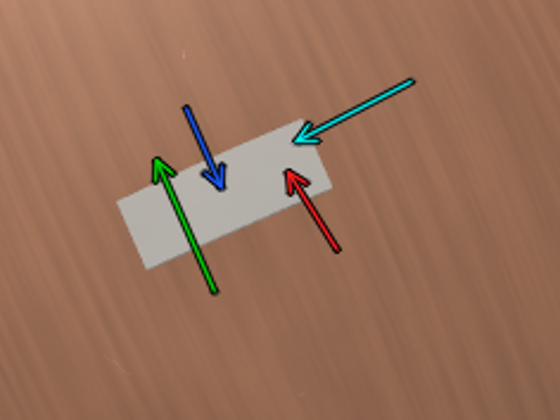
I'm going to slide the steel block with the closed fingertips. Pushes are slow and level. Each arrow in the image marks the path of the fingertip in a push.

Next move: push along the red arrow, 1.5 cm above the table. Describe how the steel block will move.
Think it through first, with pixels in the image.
The push goes from (337, 250) to (288, 172).
In the image, it goes mostly up.
The center of mass is at (225, 195).
The push's line passes right of the center of mass.
Pushing up, right of the center of mass, turns it counterclockwise.
Answer: It slides, and turns counterclockwise by about 25° (seen from above).
